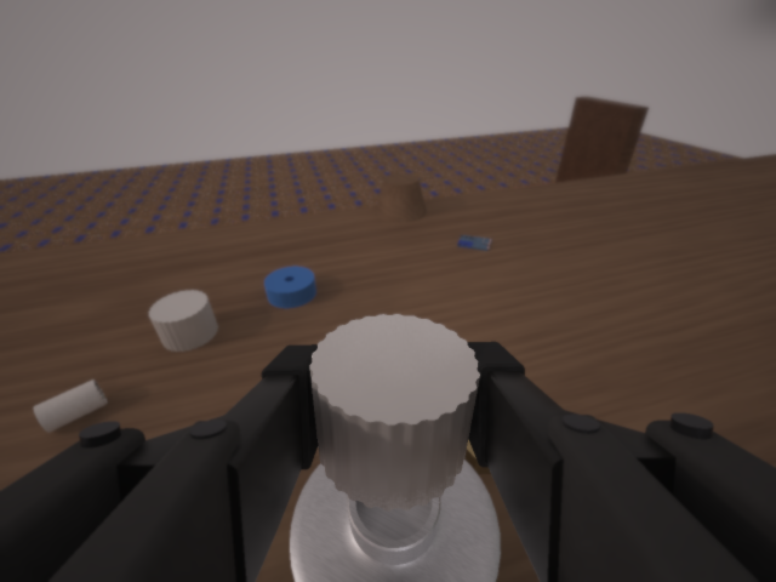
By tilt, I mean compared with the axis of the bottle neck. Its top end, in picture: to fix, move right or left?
left

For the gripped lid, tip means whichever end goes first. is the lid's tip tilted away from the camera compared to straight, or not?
no

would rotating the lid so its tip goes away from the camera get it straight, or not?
yes

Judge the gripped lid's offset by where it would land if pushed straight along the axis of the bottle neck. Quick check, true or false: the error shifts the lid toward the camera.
True
